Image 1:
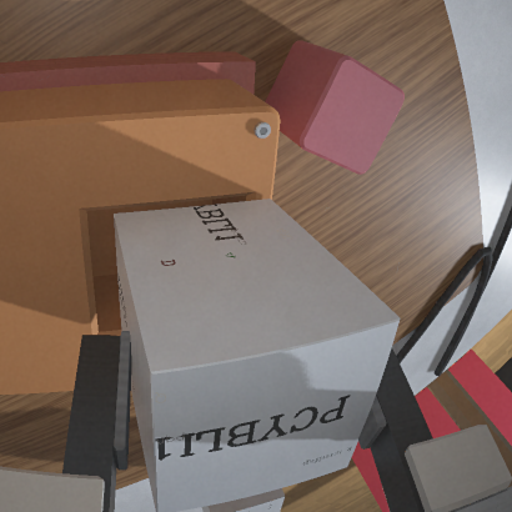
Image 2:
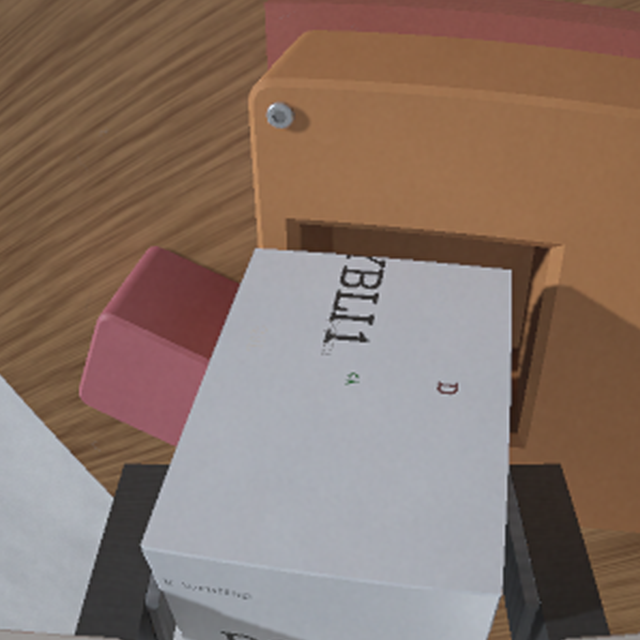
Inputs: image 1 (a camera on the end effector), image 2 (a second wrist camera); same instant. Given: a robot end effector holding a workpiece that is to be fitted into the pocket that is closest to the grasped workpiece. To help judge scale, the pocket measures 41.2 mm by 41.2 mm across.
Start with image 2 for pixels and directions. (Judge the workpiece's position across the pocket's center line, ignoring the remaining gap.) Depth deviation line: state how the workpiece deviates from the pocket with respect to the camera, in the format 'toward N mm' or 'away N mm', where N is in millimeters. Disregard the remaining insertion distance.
away 1.1 mm

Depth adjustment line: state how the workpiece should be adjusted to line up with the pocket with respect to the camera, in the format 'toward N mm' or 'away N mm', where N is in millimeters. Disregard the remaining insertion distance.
toward 1.1 mm
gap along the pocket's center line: 2.7 mm
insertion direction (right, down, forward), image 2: [0.18, -0.64, 0.75]

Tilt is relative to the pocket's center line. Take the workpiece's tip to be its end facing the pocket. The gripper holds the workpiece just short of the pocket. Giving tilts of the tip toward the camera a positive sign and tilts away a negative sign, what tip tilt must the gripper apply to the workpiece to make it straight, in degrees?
-6°

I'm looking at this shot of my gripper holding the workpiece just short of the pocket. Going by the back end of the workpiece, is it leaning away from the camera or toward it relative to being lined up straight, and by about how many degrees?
Away from the camera, 6°
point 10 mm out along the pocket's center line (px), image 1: (178, 296)
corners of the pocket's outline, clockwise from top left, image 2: (297, 229), (551, 253), (517, 440), (306, 415)
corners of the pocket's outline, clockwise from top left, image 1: (87, 214), (249, 198), (235, 317), (99, 336)
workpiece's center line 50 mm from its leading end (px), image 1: (261, 411)
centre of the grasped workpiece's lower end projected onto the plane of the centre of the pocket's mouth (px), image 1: (191, 269)
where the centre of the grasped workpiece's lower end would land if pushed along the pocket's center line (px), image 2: (383, 340)

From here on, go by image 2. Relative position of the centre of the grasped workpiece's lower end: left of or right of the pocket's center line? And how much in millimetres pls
left, 5.9 mm

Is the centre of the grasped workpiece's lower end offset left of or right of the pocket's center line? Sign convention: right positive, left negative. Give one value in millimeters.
-5.9
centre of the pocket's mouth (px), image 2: (417, 342)
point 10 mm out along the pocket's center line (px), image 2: (410, 378)
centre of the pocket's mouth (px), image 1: (170, 273)
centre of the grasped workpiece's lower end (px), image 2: (380, 349)
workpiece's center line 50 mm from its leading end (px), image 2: (331, 609)
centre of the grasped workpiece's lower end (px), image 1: (194, 275)

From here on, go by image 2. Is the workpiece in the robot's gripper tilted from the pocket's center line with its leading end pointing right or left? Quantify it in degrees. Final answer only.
left, 2 degrees

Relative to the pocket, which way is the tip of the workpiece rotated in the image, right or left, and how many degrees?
Left, 2 degrees

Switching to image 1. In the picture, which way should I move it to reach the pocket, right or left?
left

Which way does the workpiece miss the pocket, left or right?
right
